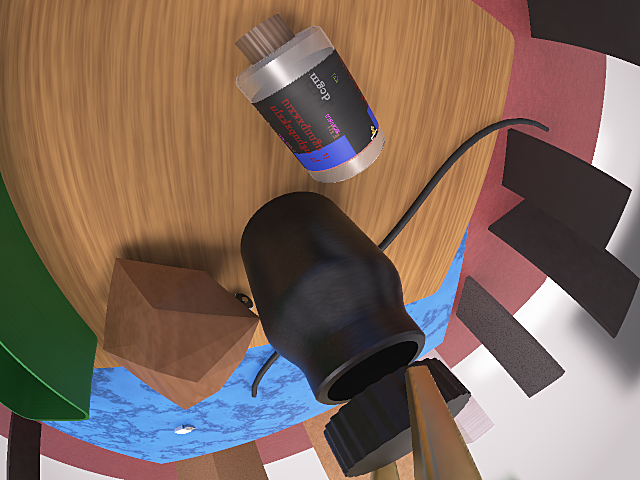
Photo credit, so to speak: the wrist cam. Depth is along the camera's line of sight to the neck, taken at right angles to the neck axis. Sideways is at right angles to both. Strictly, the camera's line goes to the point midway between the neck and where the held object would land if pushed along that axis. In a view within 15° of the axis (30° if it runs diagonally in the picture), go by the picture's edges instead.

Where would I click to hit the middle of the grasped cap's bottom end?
(387, 405)
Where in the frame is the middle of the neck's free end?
(375, 374)
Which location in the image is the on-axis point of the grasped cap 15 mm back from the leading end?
(406, 433)
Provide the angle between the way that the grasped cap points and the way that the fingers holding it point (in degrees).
22.6°
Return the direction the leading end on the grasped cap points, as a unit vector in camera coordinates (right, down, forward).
[-0.38, -0.41, 0.83]
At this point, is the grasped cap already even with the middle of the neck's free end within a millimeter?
No
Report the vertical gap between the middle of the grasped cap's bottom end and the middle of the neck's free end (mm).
12.7 mm
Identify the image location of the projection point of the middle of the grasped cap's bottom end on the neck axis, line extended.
(391, 399)
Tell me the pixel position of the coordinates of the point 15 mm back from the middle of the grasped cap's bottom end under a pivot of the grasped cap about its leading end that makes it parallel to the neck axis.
(405, 434)
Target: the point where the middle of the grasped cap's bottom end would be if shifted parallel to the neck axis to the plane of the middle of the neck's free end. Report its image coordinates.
(372, 381)
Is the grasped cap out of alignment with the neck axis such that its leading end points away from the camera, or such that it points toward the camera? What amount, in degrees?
Away, 7.8°
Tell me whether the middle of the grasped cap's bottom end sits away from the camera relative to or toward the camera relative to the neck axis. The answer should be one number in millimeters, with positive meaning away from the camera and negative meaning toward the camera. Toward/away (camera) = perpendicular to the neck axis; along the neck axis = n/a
+7.2
